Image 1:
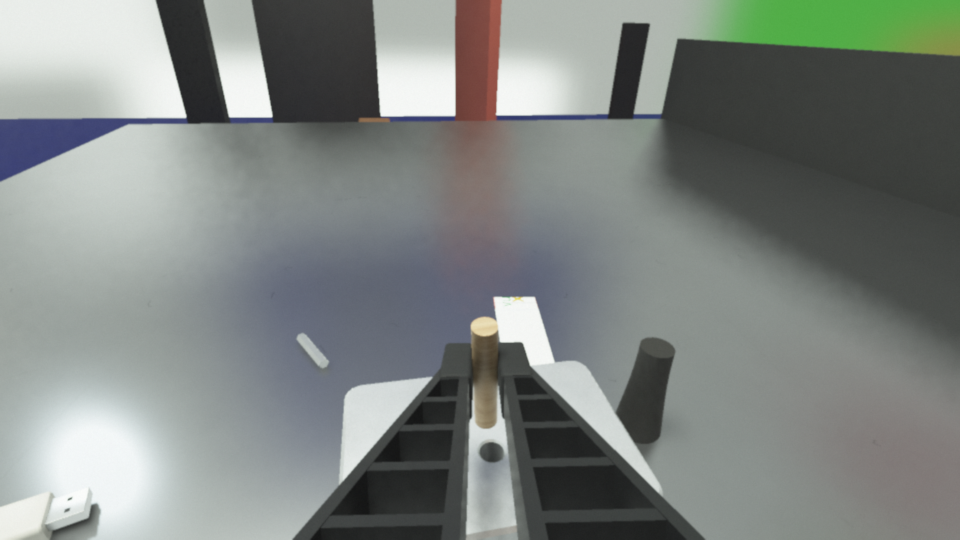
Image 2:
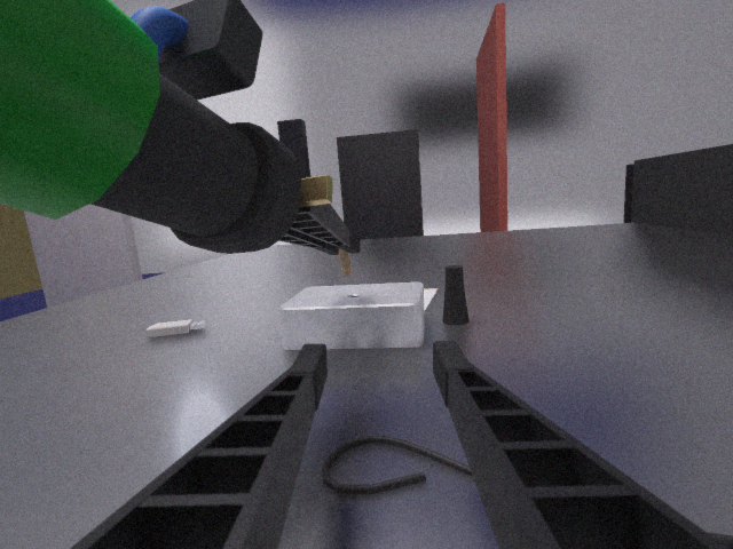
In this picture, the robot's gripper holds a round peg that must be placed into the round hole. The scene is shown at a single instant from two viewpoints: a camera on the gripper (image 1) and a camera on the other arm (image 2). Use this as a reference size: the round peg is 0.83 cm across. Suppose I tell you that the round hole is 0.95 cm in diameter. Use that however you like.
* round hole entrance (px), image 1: (491, 450)
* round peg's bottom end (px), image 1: (486, 419)
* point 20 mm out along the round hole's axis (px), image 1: (494, 412)
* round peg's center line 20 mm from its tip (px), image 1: (485, 381)
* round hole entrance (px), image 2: (353, 295)
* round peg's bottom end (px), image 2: (347, 274)
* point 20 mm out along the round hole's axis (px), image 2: (351, 272)
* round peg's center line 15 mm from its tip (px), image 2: (344, 257)
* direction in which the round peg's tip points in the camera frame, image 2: [0.16, 0.94, 0.29]
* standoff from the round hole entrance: 1.85 cm
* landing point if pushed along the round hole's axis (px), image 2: (349, 296)
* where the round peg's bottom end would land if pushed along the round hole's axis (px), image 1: (484, 454)
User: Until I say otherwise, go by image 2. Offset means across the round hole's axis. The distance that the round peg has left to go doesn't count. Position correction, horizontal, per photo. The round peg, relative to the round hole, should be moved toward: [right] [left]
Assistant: Right
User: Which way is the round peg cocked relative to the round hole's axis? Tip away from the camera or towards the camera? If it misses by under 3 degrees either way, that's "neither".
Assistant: away
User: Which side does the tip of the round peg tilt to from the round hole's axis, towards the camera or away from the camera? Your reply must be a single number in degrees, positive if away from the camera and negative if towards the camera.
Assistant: 5
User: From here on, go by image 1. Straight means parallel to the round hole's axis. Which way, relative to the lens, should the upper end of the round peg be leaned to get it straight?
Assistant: Away from the lens
